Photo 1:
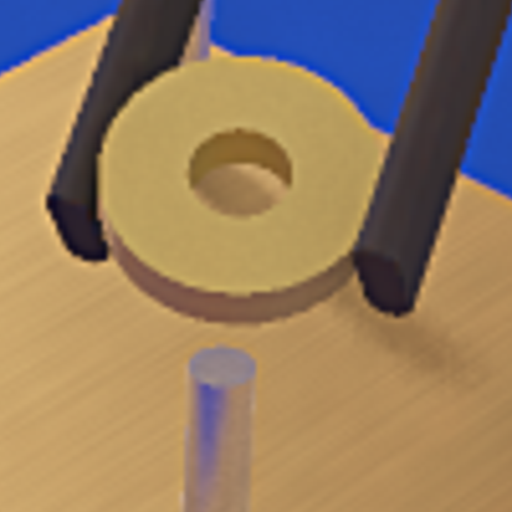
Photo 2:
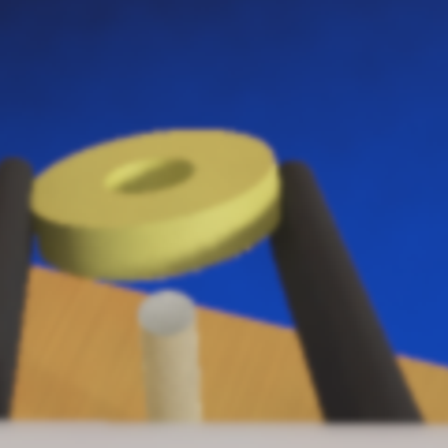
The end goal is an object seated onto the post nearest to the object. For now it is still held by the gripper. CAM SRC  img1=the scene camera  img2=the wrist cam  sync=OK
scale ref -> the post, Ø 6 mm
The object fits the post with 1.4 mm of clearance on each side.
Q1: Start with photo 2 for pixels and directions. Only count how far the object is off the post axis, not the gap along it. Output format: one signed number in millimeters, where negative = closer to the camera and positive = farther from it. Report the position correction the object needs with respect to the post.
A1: 2.6

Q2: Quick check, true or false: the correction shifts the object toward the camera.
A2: False

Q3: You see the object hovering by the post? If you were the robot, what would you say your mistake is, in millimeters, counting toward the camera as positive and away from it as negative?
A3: +2.6 mm

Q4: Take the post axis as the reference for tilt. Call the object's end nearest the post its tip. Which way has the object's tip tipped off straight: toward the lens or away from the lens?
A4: Toward the lens, by 23.0°.

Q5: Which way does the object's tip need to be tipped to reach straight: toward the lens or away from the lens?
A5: Away from the lens, by 23.0°.

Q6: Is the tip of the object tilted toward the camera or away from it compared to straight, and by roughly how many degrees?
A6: Toward the camera, 23.0°

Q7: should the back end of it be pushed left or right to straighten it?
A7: right
